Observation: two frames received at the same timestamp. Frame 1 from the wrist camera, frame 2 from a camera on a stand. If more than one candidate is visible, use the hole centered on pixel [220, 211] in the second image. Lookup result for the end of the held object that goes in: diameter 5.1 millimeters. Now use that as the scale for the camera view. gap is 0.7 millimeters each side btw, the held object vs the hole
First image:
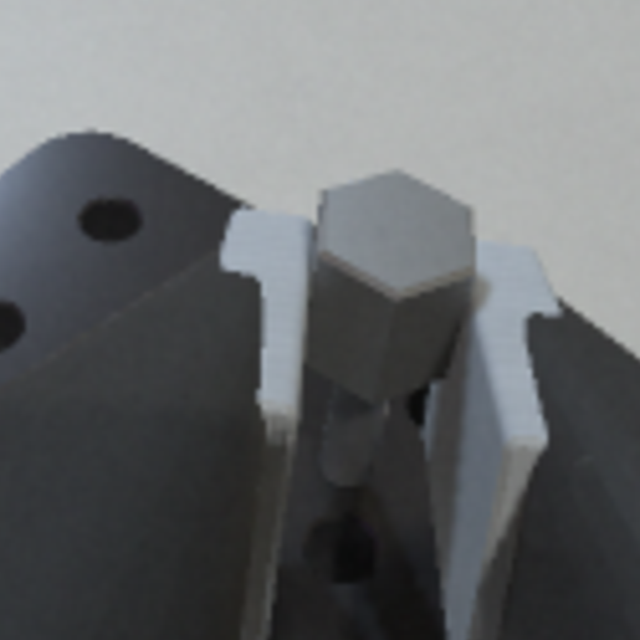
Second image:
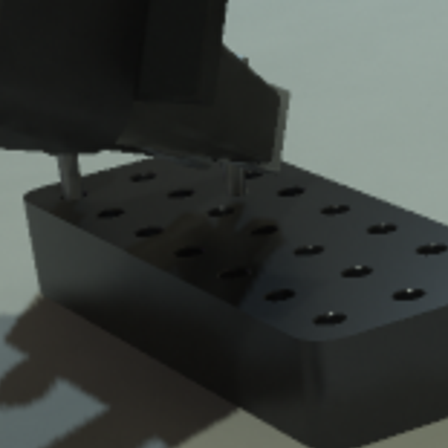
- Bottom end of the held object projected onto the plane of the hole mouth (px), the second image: [237, 201]
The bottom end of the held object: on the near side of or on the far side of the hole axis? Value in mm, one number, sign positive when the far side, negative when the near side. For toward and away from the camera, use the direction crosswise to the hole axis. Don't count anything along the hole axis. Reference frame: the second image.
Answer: 6.1
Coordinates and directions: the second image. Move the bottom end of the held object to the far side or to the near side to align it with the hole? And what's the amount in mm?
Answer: Near side, 6.1 mm
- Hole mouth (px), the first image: [341, 548]
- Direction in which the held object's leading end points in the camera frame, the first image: [-0.10, 0.74, 0.66]
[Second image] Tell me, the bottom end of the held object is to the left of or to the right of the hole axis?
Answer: Right
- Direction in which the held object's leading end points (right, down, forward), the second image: [0.11, 0.87, 0.48]
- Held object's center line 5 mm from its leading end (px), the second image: [233, 173]
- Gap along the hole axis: 2.0 mm
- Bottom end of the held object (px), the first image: [346, 465]
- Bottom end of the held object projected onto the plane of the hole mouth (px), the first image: [344, 477]
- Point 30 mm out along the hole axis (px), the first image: [389, 336]
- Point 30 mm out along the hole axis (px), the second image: [203, 85]
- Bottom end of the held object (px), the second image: [236, 193]
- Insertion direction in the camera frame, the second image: [0.11, 0.87, 0.48]
